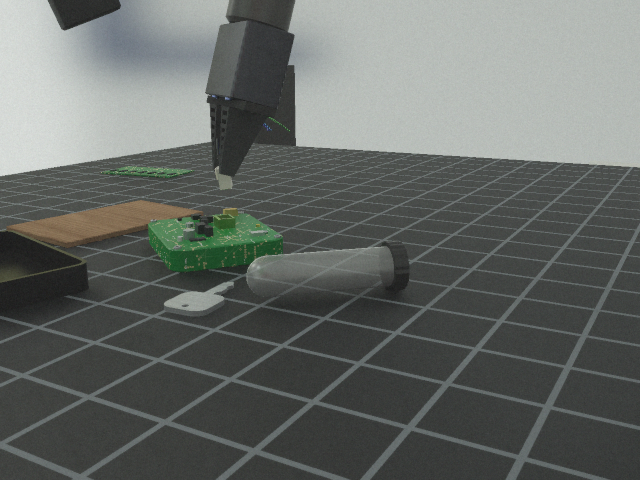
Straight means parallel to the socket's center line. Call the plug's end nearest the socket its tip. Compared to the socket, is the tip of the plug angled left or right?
Right.

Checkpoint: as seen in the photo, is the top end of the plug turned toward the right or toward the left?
left

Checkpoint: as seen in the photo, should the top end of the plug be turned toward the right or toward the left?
right

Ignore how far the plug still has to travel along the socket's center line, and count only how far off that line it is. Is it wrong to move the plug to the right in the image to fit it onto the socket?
Yes
